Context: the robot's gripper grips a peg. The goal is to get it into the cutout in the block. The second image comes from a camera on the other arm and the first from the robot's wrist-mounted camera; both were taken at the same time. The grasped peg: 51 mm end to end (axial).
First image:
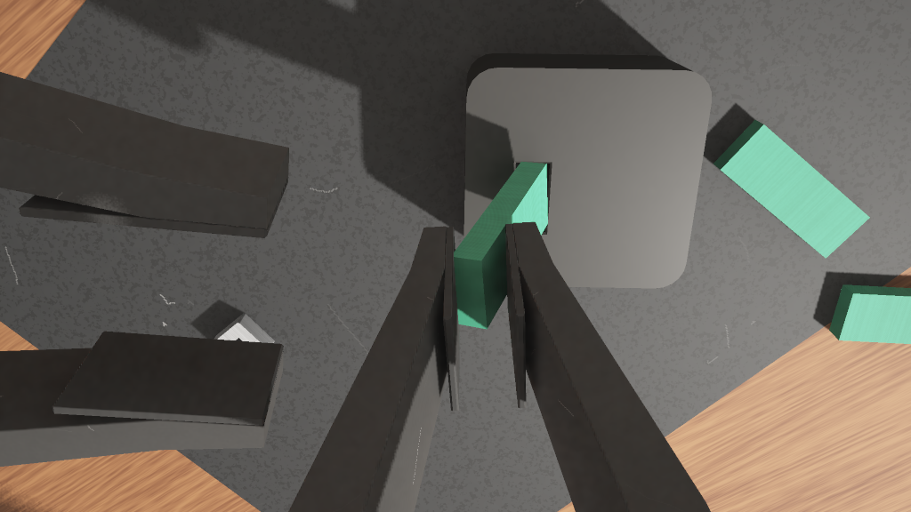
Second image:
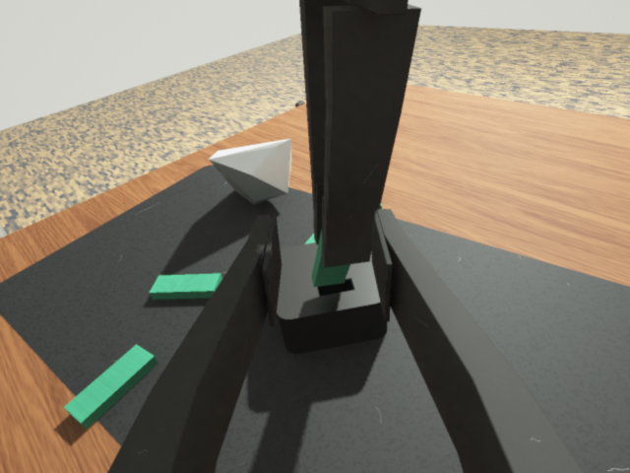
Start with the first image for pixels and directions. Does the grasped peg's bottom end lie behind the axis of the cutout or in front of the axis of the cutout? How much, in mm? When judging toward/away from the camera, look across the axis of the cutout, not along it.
3.8 mm in front
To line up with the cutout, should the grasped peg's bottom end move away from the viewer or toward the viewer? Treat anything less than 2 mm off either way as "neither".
away
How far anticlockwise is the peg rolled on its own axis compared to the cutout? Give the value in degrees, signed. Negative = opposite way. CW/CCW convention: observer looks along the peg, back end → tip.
4.1
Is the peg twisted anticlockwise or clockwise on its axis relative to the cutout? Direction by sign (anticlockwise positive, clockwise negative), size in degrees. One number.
4.1
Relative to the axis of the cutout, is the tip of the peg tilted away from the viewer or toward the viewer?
toward
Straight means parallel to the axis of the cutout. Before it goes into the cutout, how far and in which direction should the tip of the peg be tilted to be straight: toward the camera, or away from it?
3.4° away from the camera
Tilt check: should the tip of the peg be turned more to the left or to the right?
left
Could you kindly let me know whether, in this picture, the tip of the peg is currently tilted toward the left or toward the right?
The tip is tilted toward the right.
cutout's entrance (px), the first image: (530, 198)
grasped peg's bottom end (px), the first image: (534, 192)
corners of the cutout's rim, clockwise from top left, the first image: (515, 163), (550, 163), (545, 232), (512, 232)
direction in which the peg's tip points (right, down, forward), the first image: [0.38, -0.51, 0.77]
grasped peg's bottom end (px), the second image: (327, 279)
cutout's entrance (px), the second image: (335, 287)
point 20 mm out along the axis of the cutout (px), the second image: (332, 262)
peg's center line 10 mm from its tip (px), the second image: (329, 271)
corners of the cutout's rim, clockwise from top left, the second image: (317, 284), (350, 278), (354, 289), (319, 295)
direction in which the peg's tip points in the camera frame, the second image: [-0.10, 0.56, 0.82]
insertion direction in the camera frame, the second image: [0.13, 0.81, 0.58]
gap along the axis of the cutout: 6.9 mm
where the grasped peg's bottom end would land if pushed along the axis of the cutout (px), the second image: (328, 287)
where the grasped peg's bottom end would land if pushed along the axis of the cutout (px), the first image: (532, 185)
